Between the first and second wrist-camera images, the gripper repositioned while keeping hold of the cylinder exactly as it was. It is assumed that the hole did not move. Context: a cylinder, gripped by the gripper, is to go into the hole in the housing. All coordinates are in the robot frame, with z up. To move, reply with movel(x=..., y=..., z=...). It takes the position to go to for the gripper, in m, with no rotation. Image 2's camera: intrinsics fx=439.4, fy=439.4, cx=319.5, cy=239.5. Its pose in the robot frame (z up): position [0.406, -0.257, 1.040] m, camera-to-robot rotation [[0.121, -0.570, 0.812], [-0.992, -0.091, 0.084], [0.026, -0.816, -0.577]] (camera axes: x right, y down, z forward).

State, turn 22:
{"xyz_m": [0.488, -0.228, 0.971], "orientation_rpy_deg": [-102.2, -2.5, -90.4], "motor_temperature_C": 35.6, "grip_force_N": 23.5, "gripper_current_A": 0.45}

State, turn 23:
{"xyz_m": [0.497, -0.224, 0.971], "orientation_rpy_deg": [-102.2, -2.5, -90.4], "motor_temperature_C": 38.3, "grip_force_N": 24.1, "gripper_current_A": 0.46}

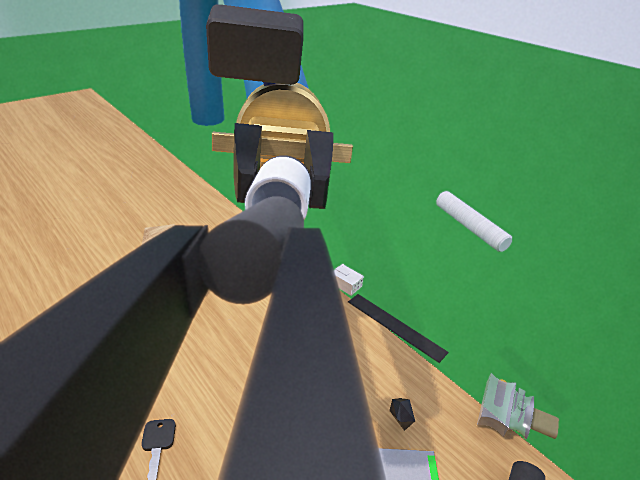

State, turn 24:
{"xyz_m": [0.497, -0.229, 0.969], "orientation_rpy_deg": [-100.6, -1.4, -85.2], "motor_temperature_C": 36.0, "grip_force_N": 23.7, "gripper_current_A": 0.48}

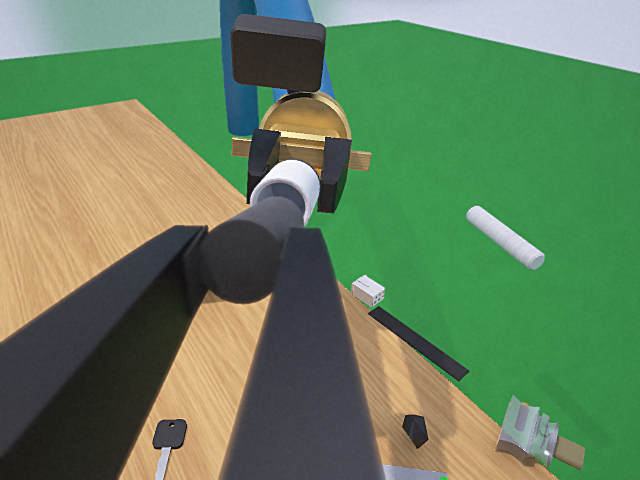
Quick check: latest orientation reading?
[-100.6, -1.4, -85.2]

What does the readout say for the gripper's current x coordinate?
0.497 m
